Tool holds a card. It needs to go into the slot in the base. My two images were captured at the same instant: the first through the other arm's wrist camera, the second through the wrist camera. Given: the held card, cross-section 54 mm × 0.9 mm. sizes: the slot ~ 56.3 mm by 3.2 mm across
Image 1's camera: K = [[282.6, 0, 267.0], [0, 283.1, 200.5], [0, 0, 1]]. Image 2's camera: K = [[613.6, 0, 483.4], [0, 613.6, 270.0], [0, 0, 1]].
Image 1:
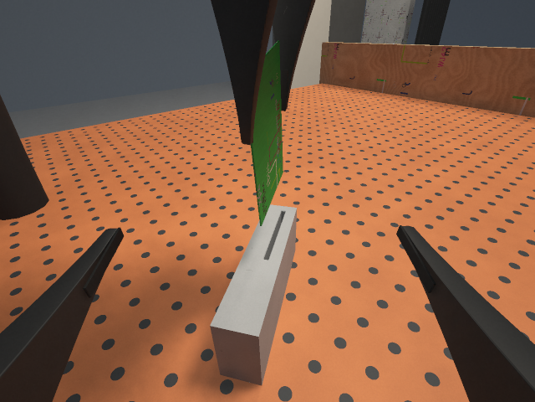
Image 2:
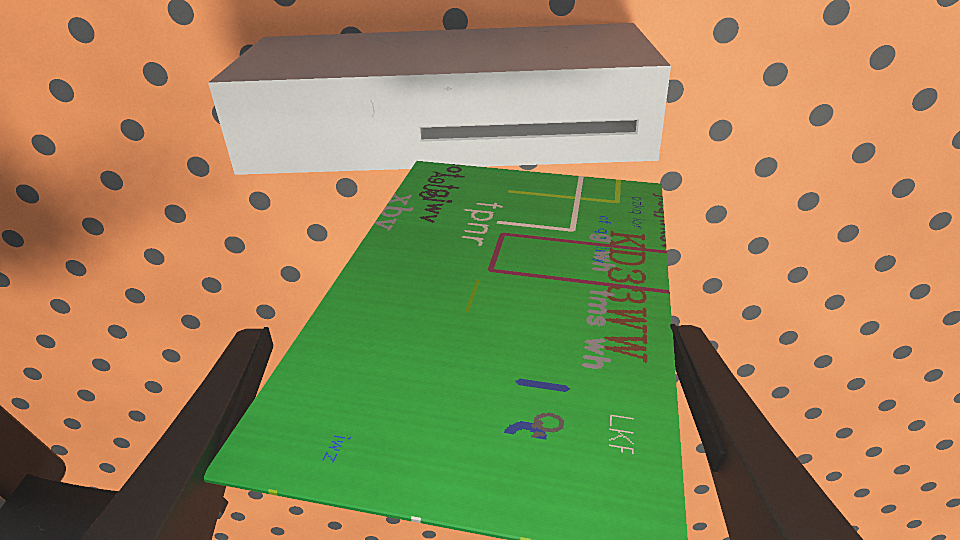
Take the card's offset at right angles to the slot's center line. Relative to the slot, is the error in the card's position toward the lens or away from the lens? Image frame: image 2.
Toward the lens

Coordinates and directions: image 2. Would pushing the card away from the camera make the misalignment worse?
No

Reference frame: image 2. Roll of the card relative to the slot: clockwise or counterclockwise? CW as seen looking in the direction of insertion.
clockwise

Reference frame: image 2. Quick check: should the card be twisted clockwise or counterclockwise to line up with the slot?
counterclockwise

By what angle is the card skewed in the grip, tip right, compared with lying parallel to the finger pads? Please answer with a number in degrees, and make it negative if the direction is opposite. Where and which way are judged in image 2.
13

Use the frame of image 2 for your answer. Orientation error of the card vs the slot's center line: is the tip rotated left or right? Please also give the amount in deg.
11 degrees right

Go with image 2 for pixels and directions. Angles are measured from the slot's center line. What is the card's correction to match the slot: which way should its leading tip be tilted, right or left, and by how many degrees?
Left, 11 degrees
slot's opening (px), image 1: (275, 232)
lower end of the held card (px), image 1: (272, 196)
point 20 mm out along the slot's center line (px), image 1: (275, 208)
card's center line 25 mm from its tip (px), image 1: (270, 165)
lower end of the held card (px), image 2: (535, 173)
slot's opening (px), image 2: (528, 130)
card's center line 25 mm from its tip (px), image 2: (517, 231)
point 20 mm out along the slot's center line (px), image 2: (532, 162)
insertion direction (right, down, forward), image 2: [0.00, -0.56, 0.83]
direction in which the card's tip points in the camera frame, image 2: [0.20, -0.57, 0.80]
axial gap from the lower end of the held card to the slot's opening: 29.5 mm
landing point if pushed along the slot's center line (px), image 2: (527, 124)
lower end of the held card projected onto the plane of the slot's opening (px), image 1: (273, 232)
